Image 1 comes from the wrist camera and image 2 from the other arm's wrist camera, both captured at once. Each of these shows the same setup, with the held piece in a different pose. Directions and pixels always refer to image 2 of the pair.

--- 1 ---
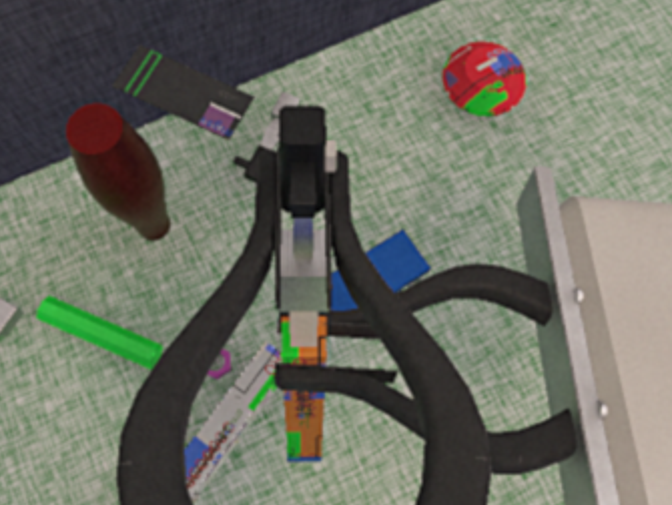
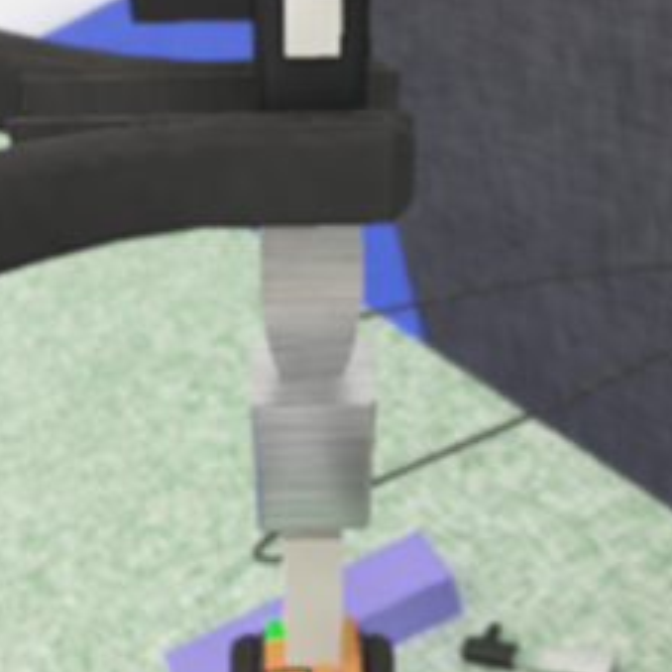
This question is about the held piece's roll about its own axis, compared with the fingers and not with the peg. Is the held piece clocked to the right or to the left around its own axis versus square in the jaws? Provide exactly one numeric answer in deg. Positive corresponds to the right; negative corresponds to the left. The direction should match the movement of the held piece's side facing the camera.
0.0

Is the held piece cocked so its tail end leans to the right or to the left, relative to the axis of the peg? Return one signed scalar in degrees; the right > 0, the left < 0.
0.0

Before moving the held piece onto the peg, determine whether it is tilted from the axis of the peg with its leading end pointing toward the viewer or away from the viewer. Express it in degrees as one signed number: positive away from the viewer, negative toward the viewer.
0.0

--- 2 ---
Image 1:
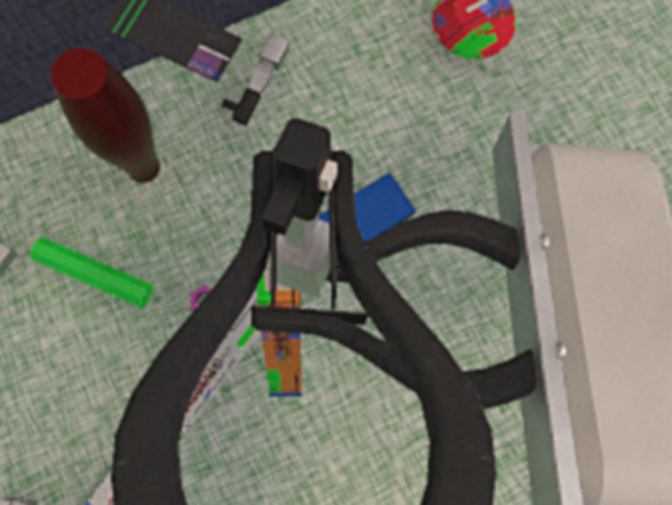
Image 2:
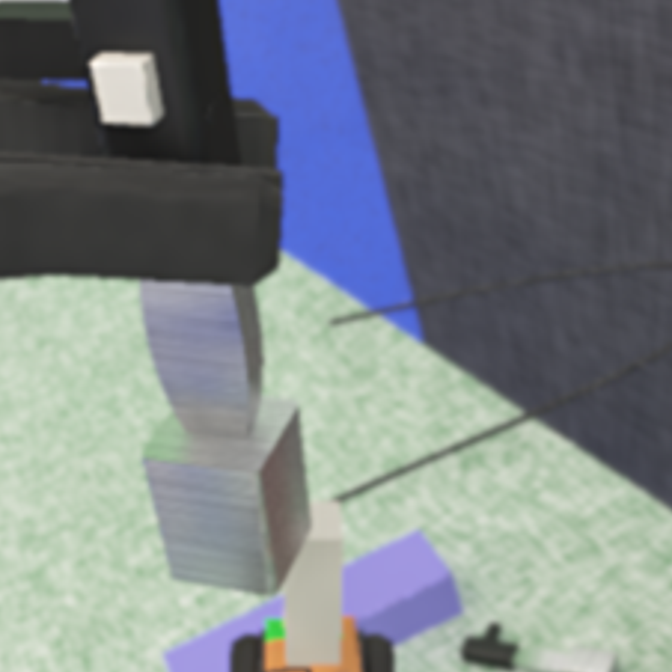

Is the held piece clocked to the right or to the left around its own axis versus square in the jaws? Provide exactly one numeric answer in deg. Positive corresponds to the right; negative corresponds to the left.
-22.0

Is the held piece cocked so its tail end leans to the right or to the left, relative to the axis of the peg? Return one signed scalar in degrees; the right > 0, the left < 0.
-4.8

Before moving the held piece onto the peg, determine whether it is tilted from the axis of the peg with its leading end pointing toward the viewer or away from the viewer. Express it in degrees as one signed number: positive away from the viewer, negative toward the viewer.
0.0

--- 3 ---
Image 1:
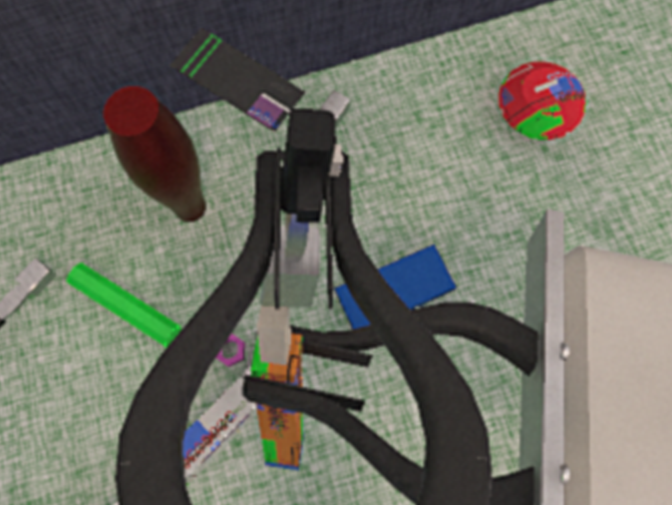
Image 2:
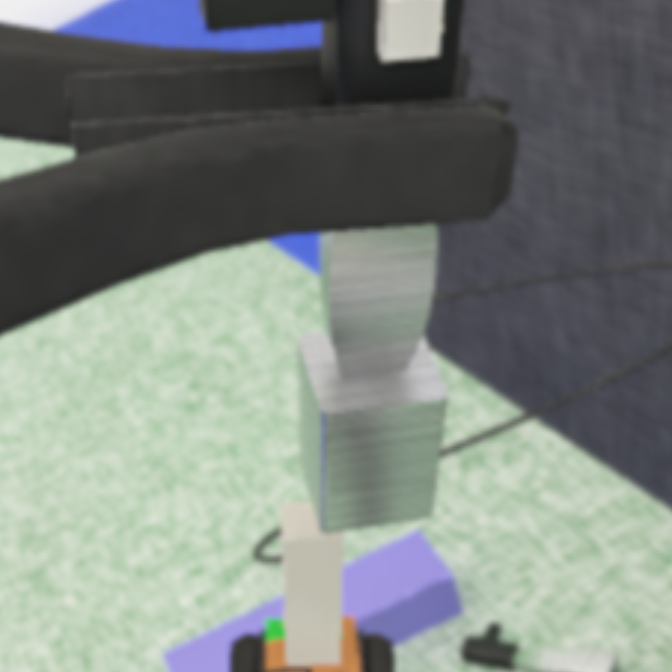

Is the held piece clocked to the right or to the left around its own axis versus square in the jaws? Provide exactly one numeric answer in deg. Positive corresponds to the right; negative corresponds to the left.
0.0

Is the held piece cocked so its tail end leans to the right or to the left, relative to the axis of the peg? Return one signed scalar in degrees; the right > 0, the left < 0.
0.5

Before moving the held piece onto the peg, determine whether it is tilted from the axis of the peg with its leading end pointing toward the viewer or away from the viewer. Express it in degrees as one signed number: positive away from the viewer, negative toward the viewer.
6.1

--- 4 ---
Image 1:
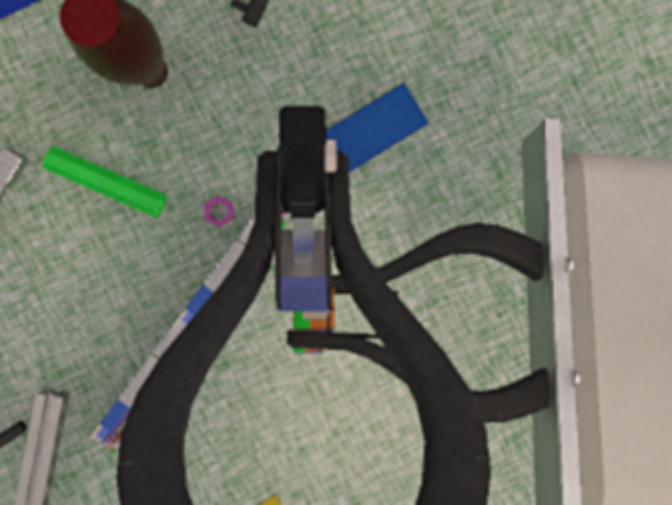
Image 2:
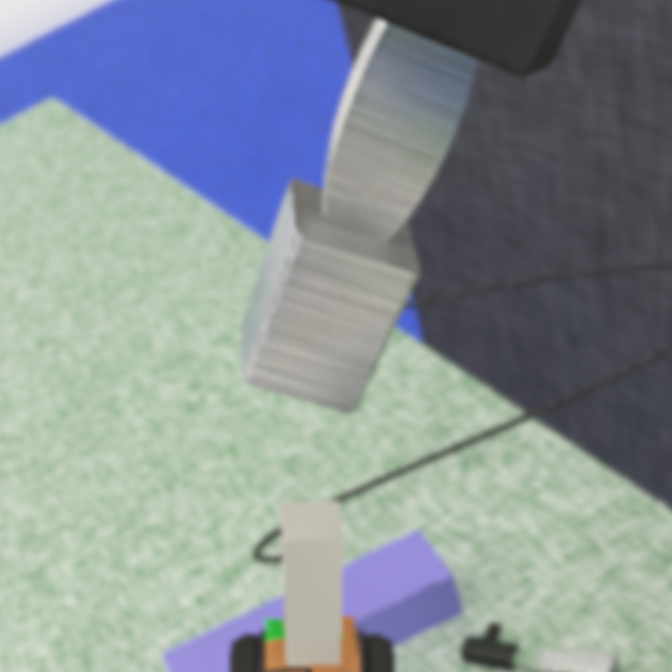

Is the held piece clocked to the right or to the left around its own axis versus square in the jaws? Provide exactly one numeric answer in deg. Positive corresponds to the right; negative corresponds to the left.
0.0

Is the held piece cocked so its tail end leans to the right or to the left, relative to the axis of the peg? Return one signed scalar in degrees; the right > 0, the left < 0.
20.6

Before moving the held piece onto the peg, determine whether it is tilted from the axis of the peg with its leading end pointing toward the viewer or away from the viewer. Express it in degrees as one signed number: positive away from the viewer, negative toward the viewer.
-1.9

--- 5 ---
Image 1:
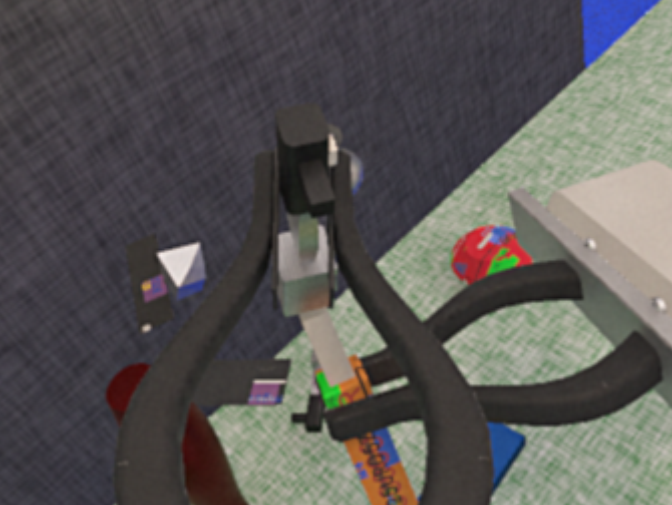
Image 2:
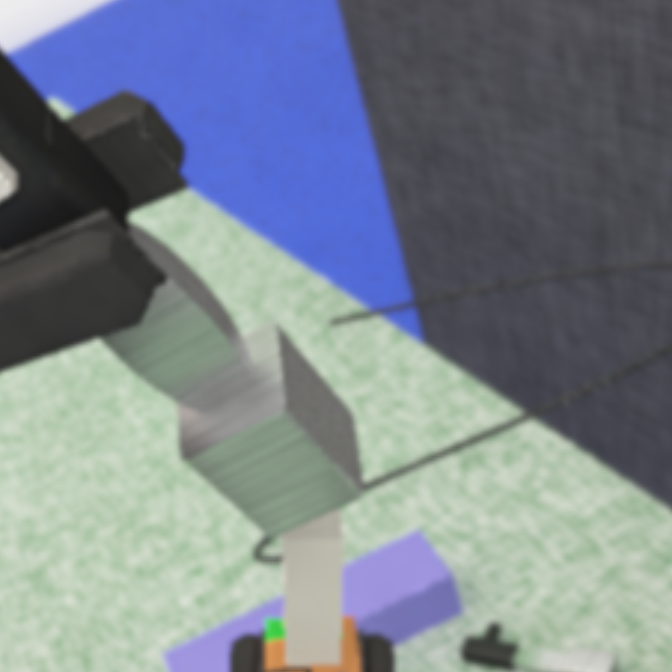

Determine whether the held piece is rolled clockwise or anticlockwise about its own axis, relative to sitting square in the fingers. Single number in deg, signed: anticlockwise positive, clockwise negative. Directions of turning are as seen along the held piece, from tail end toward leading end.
14.6

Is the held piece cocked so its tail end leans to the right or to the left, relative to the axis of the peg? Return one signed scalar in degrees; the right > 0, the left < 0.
-30.7

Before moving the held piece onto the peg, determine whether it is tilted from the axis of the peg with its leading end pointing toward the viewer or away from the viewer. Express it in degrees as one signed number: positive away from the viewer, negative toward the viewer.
15.6

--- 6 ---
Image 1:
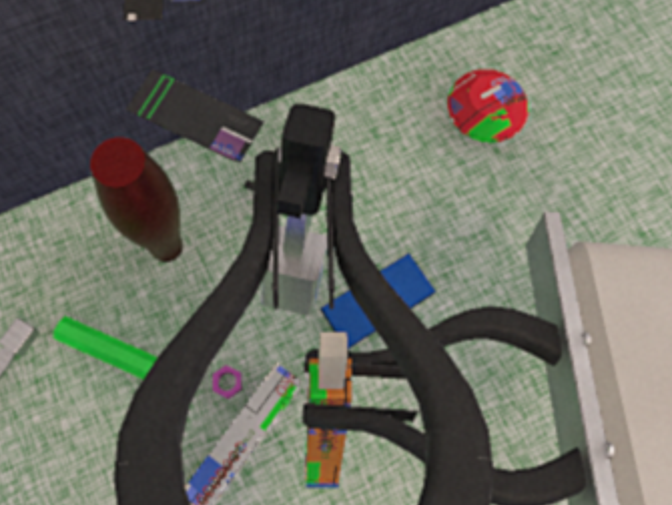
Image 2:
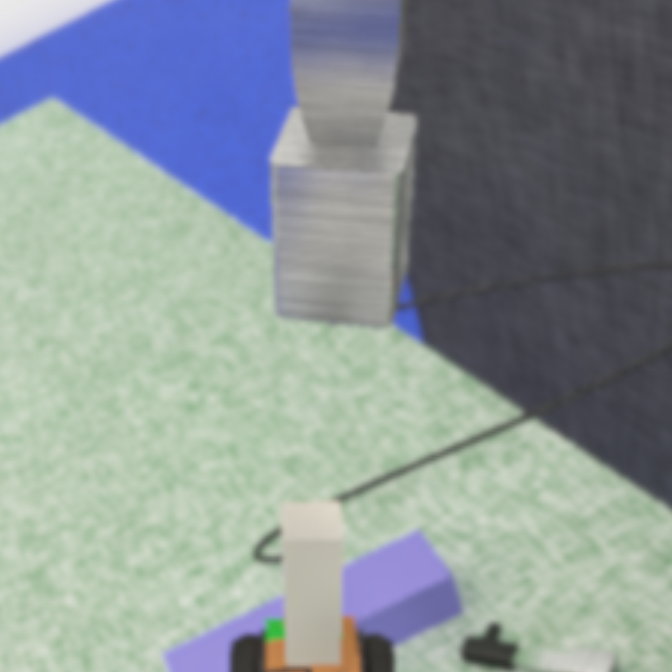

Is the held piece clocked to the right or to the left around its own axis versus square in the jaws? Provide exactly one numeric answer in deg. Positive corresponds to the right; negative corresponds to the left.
-13.0

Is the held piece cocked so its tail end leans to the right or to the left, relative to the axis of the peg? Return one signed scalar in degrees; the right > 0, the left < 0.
0.1

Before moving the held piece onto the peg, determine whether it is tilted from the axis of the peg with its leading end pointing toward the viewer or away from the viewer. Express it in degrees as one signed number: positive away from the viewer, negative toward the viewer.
3.2
